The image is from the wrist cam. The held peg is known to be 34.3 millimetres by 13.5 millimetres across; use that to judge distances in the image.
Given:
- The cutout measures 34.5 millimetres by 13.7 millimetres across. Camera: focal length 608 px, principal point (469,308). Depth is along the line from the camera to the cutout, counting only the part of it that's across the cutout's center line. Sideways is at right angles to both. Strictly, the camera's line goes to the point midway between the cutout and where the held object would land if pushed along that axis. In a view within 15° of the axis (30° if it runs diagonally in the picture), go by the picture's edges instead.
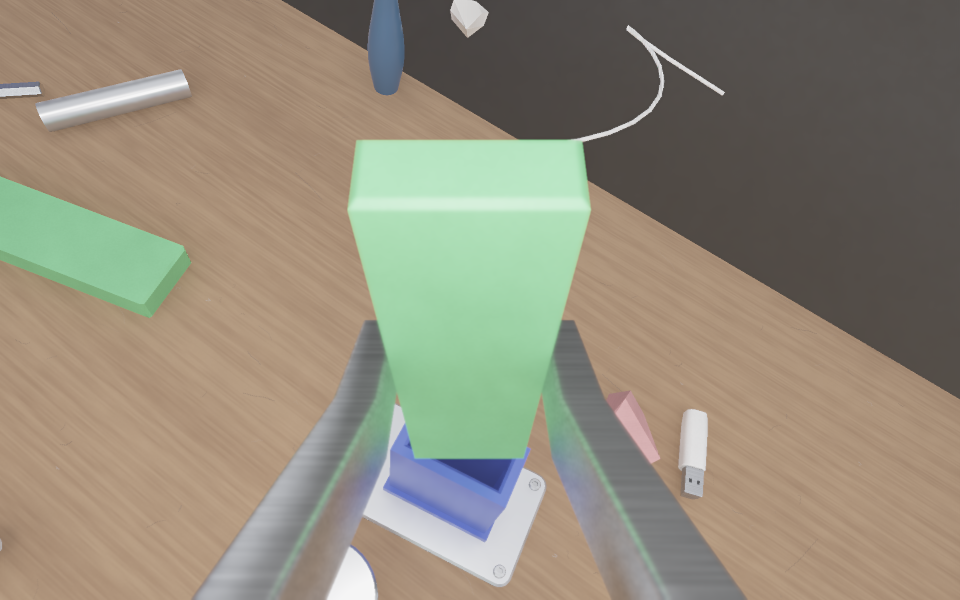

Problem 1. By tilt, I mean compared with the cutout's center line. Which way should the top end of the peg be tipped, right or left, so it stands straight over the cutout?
It should be tipped right.

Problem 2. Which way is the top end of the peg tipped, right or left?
It's tipped left.

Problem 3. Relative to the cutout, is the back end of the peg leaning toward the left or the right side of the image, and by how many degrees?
Toward the left side, 7 degrees

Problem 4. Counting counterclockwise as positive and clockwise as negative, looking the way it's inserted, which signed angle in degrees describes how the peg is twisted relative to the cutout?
25°

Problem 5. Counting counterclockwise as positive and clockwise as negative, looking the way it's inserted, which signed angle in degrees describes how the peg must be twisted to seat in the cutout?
-25°

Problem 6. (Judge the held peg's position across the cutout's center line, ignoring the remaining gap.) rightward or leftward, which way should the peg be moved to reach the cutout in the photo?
leftward

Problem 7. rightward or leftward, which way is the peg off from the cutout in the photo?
rightward
